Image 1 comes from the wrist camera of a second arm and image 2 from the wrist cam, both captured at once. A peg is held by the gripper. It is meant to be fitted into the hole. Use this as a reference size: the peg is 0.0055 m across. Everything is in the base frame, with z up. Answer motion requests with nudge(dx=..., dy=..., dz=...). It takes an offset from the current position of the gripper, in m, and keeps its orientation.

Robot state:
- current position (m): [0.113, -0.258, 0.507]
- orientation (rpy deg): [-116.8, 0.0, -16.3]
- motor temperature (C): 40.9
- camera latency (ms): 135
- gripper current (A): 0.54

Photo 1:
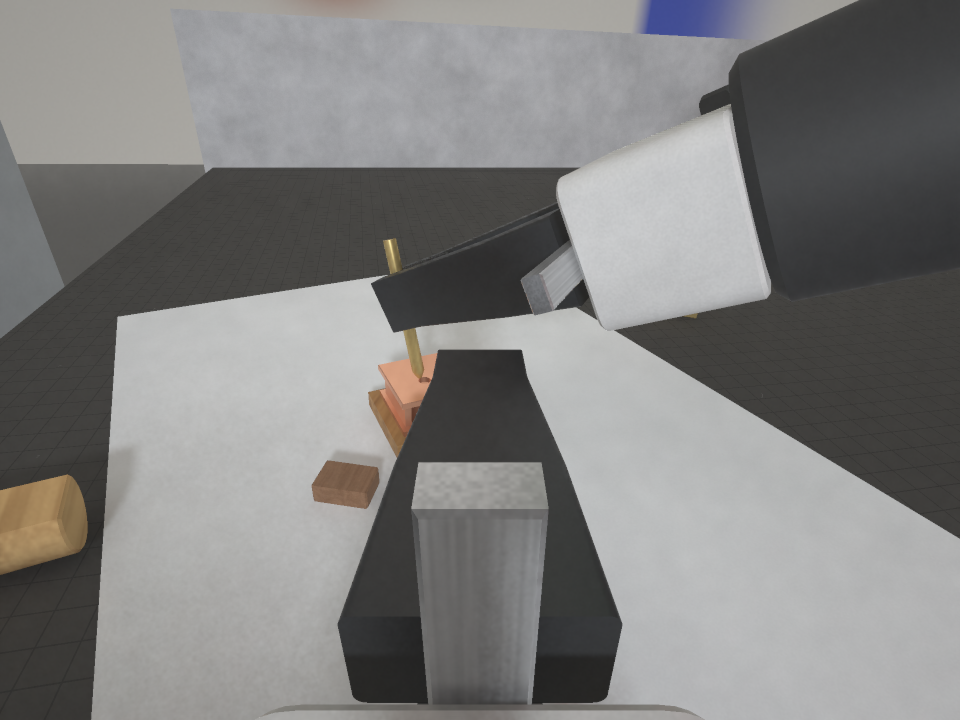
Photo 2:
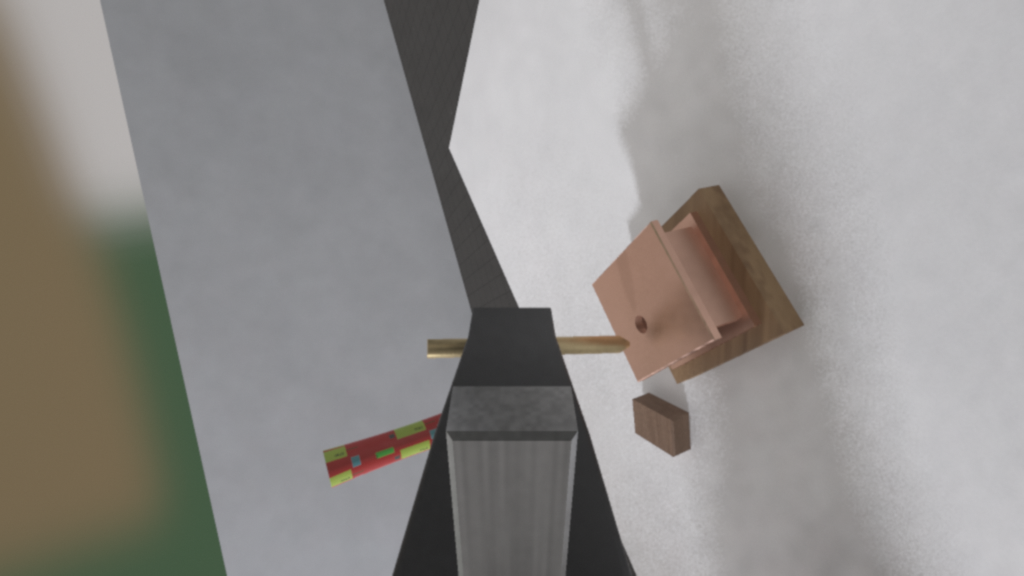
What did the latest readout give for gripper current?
0.54 A

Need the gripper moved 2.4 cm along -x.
nudge(dx=-0.024, dy=0.000, dz=0.000)

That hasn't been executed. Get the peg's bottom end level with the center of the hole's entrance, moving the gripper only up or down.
nudge(dx=0.000, dy=0.000, dz=-0.005)
